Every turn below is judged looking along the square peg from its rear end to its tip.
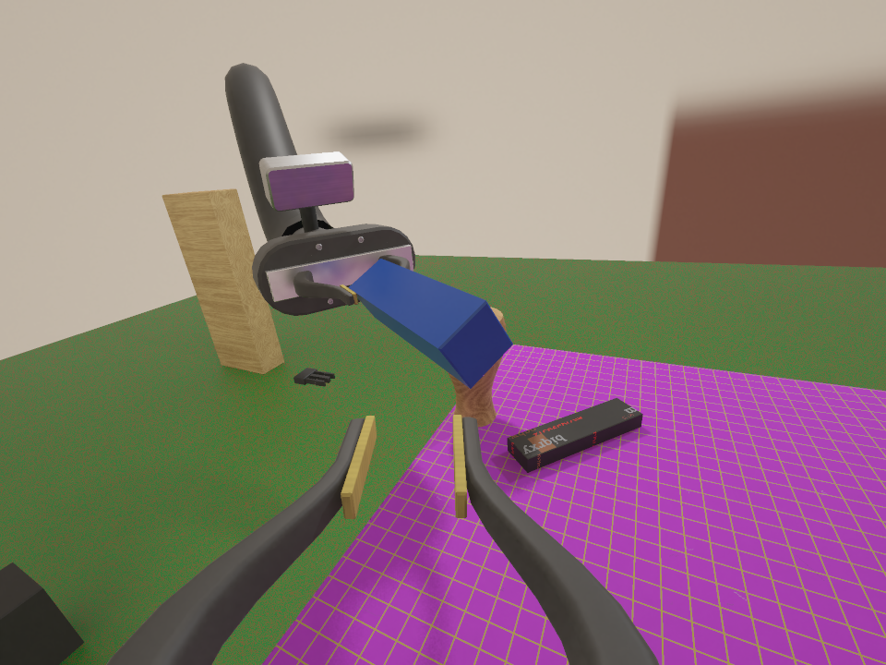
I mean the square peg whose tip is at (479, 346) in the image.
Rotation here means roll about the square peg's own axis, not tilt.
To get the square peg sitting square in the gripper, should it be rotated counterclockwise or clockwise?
Counterclockwise
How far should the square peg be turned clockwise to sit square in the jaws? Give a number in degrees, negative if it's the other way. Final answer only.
-30
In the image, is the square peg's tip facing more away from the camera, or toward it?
Toward
